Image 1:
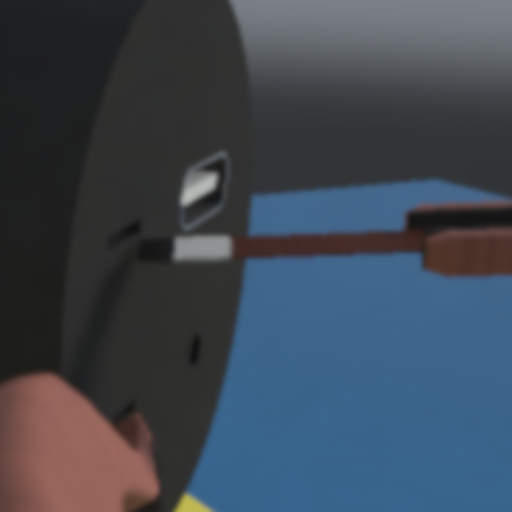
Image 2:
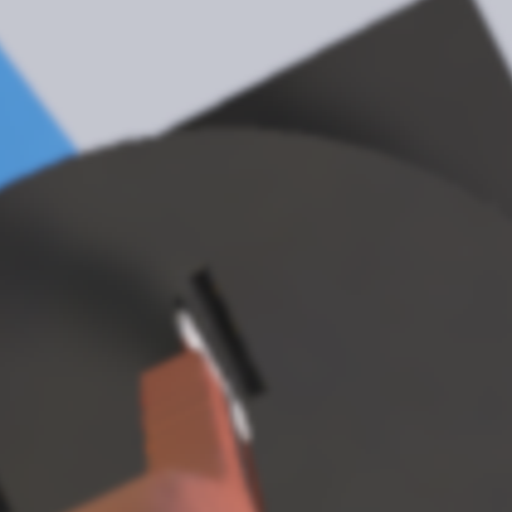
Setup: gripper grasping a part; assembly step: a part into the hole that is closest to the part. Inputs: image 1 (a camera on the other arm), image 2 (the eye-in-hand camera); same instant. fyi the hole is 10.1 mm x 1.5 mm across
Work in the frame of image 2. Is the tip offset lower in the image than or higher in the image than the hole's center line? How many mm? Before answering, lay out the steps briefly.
Tip at (206, 348), hole at (224, 332)
Gap along the axis ≈ 1.5 mm
Pushed straight in, it lands at (209, 347)
Its miss has a component of 15.0 px toward the bottom of the picture
Scale that way ≈ 13.44 px/mm
Offset = 15.0 / 13.44 = 1.1 mm
So: 1.1 mm lower

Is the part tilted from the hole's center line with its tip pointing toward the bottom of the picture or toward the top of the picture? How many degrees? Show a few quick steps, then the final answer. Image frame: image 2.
Tip at (206, 348)
10 mm back along its center line: (214, 387)
If it were straight, that would be at (184, 355)
The difference has a component of 32.4 px toward the bottom of the picture
At about 14.34 px/mm, that's 32.4 / 14.34 = 2.3 mm
Its tail end leans asin(2.3 / 10) = 13° that way, so its tip points toward the top of the picture
So: 13° up

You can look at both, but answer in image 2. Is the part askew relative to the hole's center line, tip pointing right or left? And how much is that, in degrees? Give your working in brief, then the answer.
Tip at (206, 348)
10 mm back along its center line: (214, 387)
If it were straight, that would be at (184, 355)
The difference has a component of 29.6 px right
At about 14.34 px/mm, that's 29.6 / 14.34 = 2.1 mm
Its tail end leans asin(2.1 / 10) = 12° that way, so its tip points left
So: 12° left

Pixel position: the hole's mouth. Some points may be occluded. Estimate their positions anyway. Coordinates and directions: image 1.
(125, 236)

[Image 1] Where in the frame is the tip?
(138, 250)

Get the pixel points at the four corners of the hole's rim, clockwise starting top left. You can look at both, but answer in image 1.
(108, 239), (141, 220), (140, 234), (108, 253)

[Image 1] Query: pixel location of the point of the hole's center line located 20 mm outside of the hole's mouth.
(305, 258)

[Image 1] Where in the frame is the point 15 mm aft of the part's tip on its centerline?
(276, 246)

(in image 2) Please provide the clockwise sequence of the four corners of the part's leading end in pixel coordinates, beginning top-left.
(174, 298), (179, 295), (238, 397), (233, 400)

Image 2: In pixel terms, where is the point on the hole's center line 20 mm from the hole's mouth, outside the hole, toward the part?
(180, 345)

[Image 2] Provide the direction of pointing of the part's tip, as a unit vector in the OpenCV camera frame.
[0.00, -0.33, 0.95]

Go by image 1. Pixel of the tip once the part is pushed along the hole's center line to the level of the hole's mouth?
(126, 249)

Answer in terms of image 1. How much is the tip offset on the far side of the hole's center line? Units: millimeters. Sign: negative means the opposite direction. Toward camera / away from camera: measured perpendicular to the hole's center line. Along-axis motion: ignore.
+0.8

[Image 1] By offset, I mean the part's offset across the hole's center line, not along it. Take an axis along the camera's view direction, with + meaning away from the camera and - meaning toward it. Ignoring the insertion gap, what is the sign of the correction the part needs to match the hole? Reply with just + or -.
-

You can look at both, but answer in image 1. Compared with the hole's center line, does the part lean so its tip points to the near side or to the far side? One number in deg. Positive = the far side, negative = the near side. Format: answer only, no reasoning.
-16

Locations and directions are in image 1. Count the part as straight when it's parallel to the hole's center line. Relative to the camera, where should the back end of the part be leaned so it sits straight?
Toward the camera

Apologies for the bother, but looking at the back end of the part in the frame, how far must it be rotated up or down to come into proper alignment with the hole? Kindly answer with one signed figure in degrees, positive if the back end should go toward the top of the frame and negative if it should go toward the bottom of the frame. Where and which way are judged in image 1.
-9°
